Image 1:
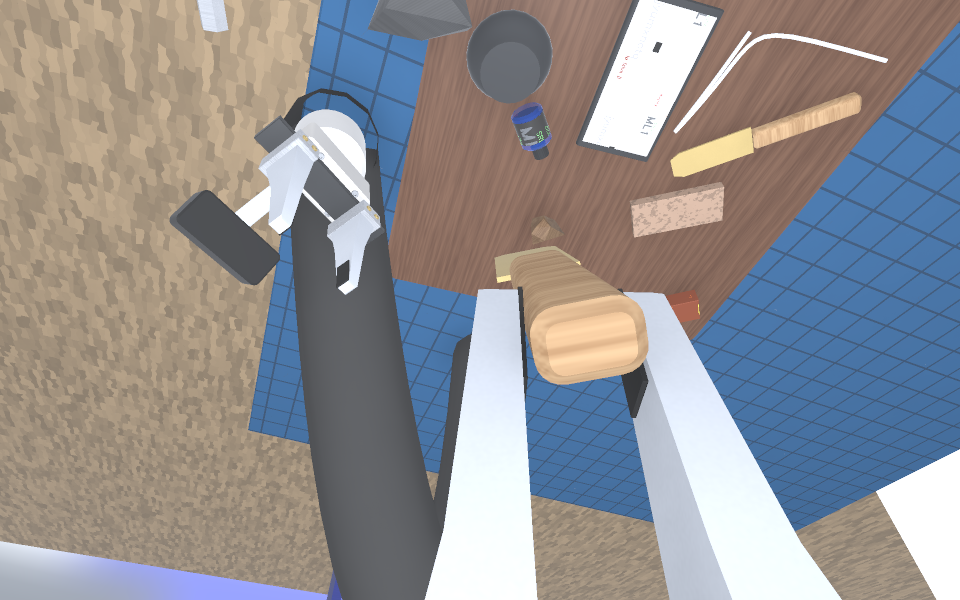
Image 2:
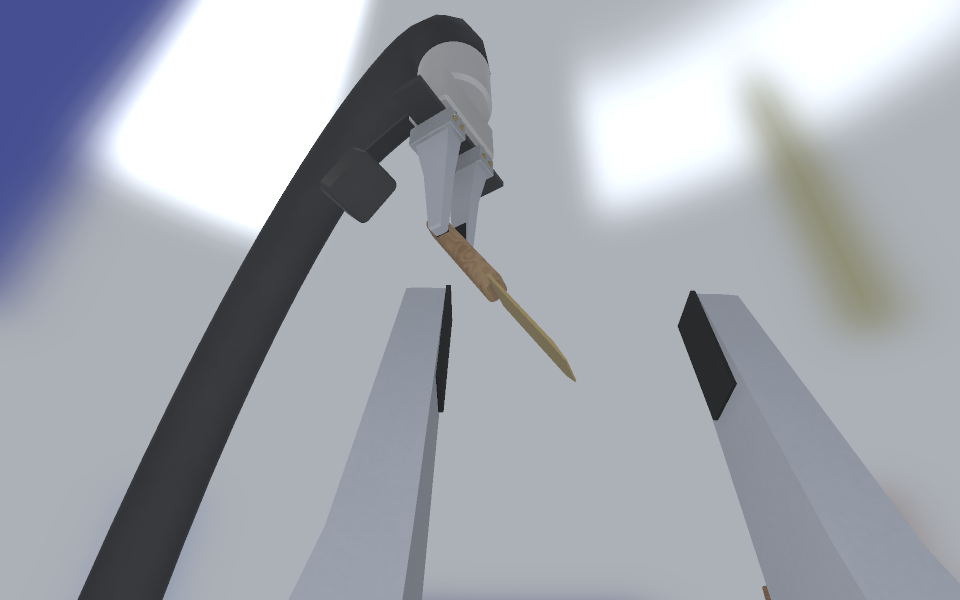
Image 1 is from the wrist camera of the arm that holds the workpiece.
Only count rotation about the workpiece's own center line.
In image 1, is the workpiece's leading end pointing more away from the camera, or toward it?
away
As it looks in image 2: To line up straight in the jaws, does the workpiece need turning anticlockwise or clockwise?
anticlockwise
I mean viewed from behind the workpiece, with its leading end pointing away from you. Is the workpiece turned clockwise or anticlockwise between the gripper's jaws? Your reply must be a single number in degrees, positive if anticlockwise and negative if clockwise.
12
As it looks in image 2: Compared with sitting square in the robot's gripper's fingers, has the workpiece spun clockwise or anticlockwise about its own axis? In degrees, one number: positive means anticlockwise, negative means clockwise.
-12
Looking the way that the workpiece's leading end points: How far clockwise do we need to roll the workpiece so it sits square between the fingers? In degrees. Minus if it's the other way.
12
